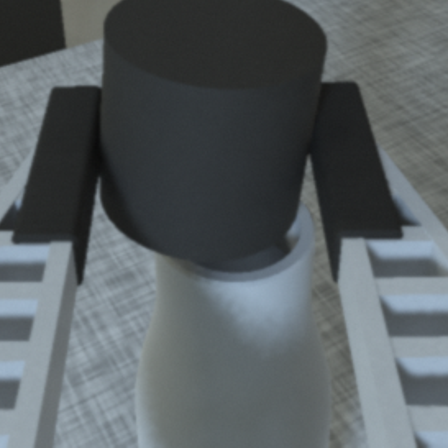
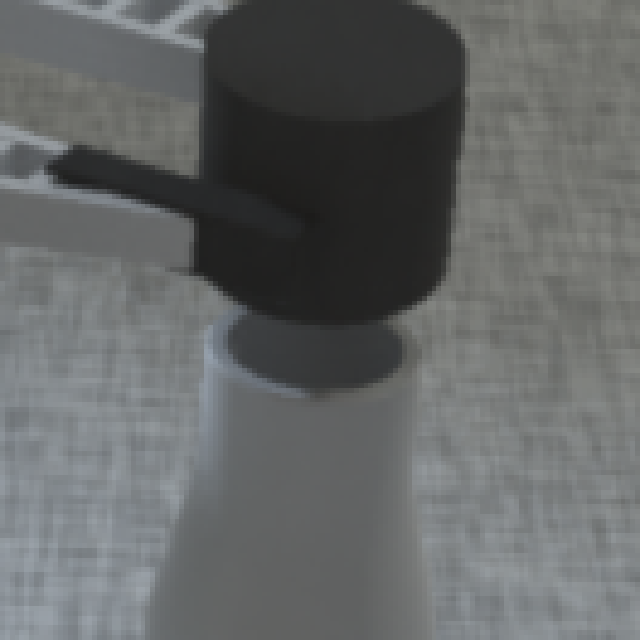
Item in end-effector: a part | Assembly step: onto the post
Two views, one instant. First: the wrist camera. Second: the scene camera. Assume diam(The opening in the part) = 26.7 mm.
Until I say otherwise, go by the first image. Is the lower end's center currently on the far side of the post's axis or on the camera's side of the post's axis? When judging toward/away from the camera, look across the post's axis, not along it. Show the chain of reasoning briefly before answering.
The first image: lower end at (199, 192), post at (234, 223)
The second image: lower end at (321, 253), post at (315, 345)
Let g be the gap along the axis, d the offset away from the first image's camera, and s the offset to the right in the first image
s ≈ -5.4 mm
In the first image it looks 4.5 mm out along the axis: 0.73 g + 0.68 d + 0.02 s = 4.5
In the second image it looks 10.8 mm out along the axis: 0.87 g - 0.21 d - 0.45 s = 10.8
Solving: g = 8.9 mm, d = -2.8 mm
Final answer: Camera's side
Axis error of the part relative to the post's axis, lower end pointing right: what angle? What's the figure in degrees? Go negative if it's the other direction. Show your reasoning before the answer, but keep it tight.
Lower end at (199, 192)
20 mm back along its center line: (210, 80)
If it were straight, that would be at (196, 82)
The difference has a component of 13.9 px right
At about 7.14 px/mm, that's 13.9 / 7.14 = 1.9 mm
Its top leans asin(1.9 / 20) = 5° that way, so its lower end points left
Final answer: -5
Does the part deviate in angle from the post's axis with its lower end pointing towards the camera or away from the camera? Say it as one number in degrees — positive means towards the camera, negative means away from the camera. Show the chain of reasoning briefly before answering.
If it were straight, the part would be seen about 49° from end-on
It's seen about 51° from end-on
Its top leans 51 - 49 = 2° away from the camera, so its lower end points towards the camera
Final answer: 2
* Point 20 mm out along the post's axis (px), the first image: (234, 122)
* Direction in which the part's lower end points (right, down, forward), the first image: [-0.08, 0.87, 0.49]
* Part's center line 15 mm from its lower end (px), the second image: (328, 146)
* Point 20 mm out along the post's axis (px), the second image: (328, 195)
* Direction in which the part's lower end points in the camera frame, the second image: [-0.05, 0.82, 0.58]
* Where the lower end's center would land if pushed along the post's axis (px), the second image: (315, 319)
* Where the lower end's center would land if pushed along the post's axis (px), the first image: (199, 235)
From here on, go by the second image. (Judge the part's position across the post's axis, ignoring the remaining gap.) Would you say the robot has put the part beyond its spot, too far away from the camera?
Yes
